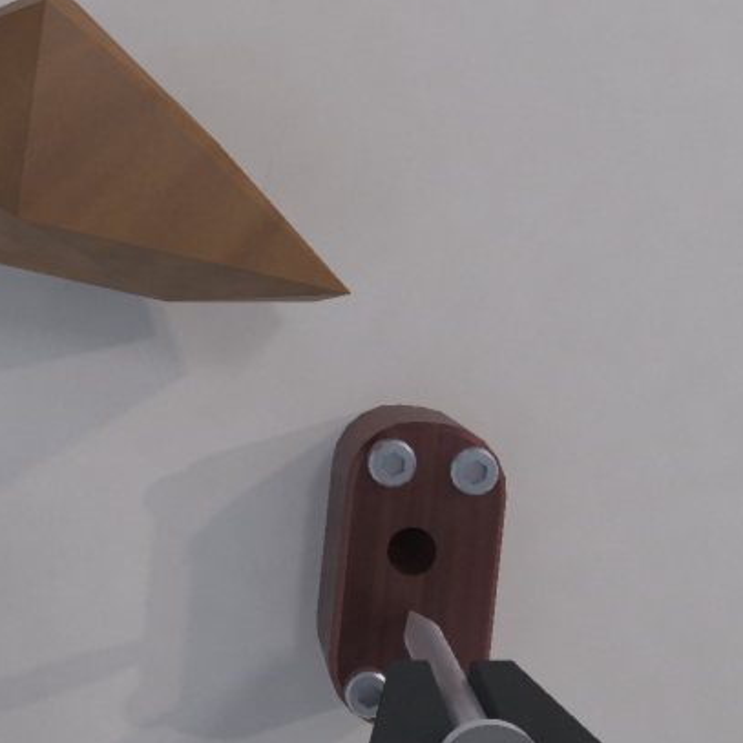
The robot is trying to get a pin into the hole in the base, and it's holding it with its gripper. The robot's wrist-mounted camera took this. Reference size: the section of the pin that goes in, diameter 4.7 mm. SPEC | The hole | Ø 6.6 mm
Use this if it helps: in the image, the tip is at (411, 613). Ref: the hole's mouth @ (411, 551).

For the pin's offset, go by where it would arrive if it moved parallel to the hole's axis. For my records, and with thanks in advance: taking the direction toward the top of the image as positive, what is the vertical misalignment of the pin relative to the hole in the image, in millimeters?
-8.0 mm

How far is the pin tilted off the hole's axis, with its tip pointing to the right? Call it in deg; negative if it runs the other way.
1
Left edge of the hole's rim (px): (387, 551)
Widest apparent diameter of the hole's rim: 49 px
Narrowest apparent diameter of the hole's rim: 49 px
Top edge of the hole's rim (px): (412, 527)
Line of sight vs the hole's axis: 22°
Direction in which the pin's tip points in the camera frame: [0.02, -0.05, 1.00]
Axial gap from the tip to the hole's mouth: 0.7 mm
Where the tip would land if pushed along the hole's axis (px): (410, 611)
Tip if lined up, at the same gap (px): (413, 553)
